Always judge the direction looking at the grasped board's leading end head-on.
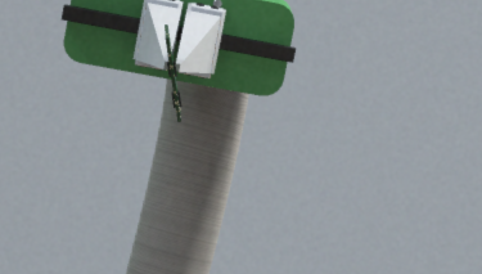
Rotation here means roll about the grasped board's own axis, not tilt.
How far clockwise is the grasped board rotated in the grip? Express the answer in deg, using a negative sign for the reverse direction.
-19
